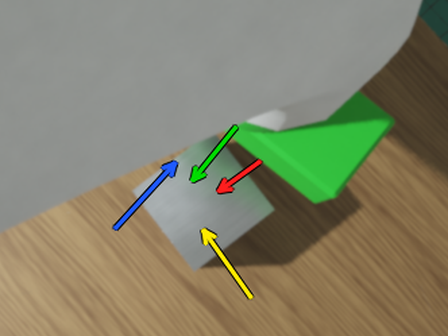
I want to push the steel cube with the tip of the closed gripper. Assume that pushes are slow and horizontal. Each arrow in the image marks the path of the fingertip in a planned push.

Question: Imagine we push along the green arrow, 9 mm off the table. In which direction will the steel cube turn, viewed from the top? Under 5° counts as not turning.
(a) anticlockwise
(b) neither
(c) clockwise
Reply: a
